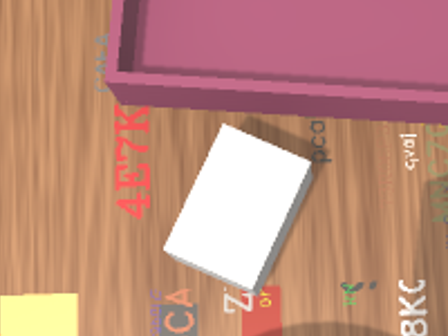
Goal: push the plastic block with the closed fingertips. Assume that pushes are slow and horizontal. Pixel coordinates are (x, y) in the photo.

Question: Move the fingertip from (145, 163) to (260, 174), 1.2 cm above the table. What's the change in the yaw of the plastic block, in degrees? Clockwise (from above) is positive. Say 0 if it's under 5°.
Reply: 36

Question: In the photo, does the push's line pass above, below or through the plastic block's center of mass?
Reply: Above it

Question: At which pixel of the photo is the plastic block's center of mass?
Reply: (241, 212)

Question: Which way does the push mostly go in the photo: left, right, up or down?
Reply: right
